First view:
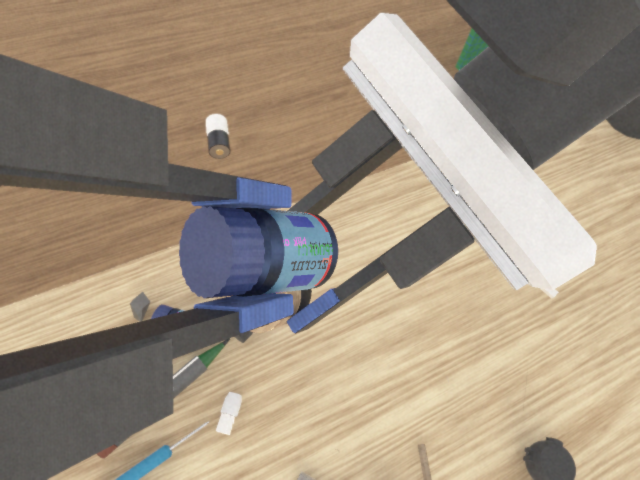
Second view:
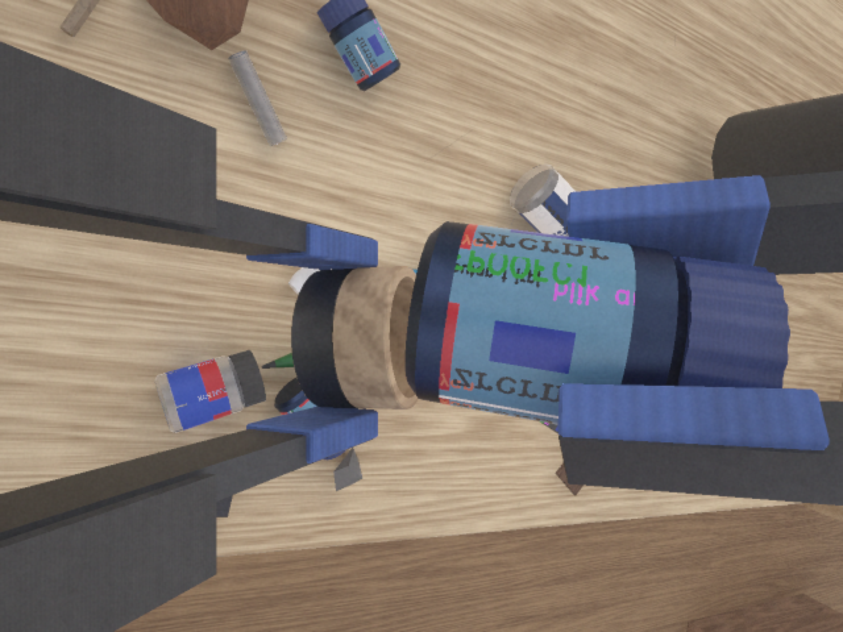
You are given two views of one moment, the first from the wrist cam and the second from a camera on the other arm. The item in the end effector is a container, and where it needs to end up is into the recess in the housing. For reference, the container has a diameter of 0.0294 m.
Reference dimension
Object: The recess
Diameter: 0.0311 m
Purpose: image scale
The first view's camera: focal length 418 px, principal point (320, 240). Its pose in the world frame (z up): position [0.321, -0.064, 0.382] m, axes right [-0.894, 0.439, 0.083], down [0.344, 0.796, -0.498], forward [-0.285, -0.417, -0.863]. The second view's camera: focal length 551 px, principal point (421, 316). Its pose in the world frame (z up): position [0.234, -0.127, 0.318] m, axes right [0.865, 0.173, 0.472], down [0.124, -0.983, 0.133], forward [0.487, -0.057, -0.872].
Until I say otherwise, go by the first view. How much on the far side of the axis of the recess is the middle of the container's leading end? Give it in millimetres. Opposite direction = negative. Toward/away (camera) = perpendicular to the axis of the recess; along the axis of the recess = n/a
-46
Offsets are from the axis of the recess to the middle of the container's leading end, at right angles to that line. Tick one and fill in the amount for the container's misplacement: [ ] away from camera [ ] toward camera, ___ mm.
Toward camera, 46 mm
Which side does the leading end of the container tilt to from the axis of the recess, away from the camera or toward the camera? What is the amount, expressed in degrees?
toward, 11 degrees
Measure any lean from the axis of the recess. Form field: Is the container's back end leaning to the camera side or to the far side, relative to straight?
The back end leans 11° to the far side.
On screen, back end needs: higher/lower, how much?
Lower, 7°
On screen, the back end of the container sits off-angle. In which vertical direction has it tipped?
Up
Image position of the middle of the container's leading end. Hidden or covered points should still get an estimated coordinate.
(311, 250)
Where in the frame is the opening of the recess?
(254, 295)
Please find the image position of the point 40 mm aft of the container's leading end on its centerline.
(229, 251)
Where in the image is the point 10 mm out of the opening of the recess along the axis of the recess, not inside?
(241, 298)
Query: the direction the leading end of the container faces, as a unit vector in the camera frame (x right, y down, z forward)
[0.64, 0.01, 0.77]
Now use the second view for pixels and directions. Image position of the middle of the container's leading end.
(423, 308)
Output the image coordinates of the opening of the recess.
(409, 337)
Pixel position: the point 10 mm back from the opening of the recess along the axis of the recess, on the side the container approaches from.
(447, 336)
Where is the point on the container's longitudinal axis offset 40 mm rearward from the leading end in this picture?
(675, 348)
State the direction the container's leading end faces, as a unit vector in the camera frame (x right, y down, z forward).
[-0.98, -0.15, 0.15]
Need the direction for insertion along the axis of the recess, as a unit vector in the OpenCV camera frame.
[-0.96, 0.03, 0.28]
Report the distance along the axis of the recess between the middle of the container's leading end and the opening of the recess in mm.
17 mm
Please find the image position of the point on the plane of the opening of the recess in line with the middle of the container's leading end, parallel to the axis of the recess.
(327, 311)
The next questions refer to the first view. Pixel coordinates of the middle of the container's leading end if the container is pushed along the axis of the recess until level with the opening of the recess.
(331, 247)
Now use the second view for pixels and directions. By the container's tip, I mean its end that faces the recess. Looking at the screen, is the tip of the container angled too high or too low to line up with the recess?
Too high
